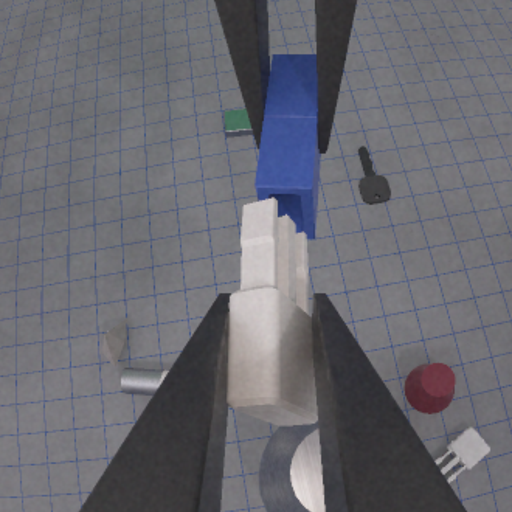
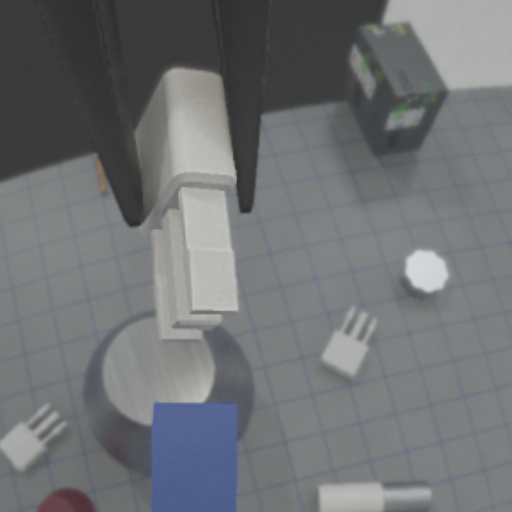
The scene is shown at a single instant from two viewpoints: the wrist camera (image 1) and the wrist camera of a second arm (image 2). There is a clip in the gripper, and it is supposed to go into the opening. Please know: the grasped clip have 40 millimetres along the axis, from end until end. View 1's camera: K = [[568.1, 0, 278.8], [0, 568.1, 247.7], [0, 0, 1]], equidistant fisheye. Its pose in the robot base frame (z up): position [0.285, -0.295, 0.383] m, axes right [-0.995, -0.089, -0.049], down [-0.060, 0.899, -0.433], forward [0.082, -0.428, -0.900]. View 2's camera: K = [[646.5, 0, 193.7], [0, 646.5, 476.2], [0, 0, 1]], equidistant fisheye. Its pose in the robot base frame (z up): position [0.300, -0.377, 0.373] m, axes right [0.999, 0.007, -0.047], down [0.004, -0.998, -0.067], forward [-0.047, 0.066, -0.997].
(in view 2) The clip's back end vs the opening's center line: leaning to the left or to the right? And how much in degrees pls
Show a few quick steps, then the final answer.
Tip at (196, 327)
30 mm back along its center line: (179, 152)
If it were straight, that would be at (197, 153)
The difference has a component of 18.0 px to the left
At about 6.24 px/mm, that's 18.0 / 6.24 = 2.9 mm
Its back end leans asin(2.9 / 30) = 6° that way, so its tip points to the right
Final answer: 6° left

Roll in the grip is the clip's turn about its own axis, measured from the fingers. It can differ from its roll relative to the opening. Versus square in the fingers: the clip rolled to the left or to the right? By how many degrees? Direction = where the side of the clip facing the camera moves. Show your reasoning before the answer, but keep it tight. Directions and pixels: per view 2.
Across its tip, its midline runs from (174, 327) to (217, 327)
Square in the fingers, that would run from (173, 329) to (219, 324)
So it's rolled about 25° to the right
Final answer: 25° right

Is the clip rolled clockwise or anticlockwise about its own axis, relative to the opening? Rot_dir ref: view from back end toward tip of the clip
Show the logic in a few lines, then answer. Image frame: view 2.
Across its tip, its midline runs from (174, 327) to (217, 327)
Matched to the opening, that would run from (173, 329) to (219, 325)
So it's rolled about 20° anticlockwise
Final answer: Anticlockwise

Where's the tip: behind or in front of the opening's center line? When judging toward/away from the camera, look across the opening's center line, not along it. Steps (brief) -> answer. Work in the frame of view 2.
View 2: tip at (196, 327), opening at (195, 414)
View 1: tip at (276, 221), opening at (287, 215)
Let g be the gap along the axis, d the offset away from view 2's camera, and s the offset to the right in view 2
s ≈ 0.0 mm
In view 2 it looks 12.9 mm out along the axis: 0.99 g - 0.15 d = 12.9
In view 1 it looks 1.5 mm out along the axis: 0.87 g + 0.49 d + 0.06 s = 1.5
Solving: g = 10.6 mm, d = -15.8 mm
Final answer: In front

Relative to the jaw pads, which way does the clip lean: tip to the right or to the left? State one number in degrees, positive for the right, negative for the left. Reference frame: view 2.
0

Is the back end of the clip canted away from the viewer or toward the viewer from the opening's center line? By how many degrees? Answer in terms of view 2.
1° toward

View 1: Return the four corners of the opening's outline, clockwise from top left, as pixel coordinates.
(267, 193), (300, 194), (304, 234), (275, 233)

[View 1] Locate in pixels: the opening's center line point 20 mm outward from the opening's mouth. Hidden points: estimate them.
(279, 293)

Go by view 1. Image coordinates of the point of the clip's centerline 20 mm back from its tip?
(276, 313)

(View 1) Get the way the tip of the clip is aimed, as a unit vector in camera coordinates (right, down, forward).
[0.00, -0.89, 0.46]

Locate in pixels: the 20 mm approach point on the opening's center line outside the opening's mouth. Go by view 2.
(196, 301)

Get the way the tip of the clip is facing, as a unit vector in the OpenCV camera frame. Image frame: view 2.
[0.09, 1.00, -0.04]

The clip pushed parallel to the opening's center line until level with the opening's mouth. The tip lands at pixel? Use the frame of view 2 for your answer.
(195, 397)

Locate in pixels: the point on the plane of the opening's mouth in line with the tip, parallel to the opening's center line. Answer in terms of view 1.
(280, 177)
